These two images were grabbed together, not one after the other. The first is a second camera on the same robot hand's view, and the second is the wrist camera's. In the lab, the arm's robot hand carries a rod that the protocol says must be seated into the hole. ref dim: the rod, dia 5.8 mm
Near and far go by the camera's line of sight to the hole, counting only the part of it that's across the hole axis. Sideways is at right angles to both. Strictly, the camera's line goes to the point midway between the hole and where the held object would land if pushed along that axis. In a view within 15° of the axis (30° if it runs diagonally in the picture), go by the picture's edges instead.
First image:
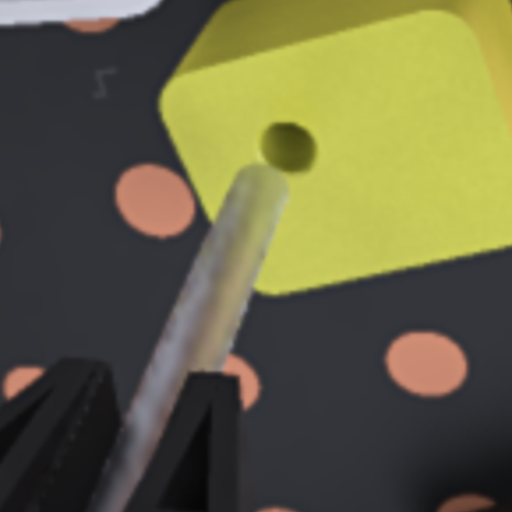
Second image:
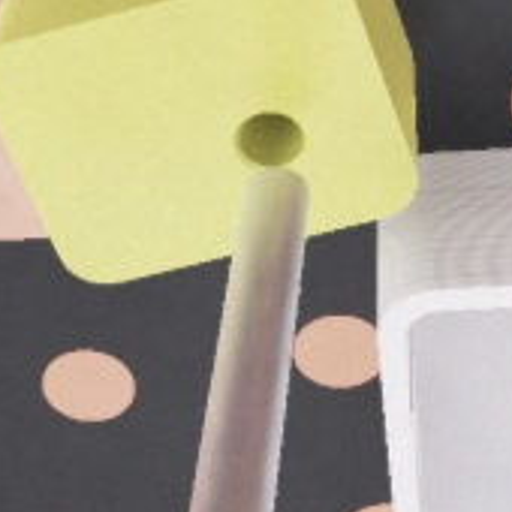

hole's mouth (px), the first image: (286, 149)
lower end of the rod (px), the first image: (260, 188)
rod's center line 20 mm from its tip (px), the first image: (216, 293)
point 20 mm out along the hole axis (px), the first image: (237, 254)
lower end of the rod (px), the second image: (277, 192)
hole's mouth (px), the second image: (271, 142)
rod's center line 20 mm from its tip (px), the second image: (252, 367)
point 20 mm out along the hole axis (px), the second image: (258, 292)
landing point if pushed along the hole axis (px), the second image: (281, 139)
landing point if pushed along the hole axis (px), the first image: (278, 151)

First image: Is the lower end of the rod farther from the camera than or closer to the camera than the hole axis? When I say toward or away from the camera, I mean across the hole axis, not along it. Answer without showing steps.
farther

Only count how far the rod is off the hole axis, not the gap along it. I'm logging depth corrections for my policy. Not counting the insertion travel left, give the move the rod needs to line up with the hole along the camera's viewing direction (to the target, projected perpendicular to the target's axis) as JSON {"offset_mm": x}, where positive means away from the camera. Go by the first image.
{"offset_mm": -0.7}

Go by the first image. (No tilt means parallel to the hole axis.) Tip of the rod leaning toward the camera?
No

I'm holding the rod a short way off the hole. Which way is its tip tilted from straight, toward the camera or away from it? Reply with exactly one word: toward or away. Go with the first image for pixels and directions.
away

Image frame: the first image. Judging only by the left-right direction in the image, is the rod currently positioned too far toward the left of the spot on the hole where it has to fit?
Yes
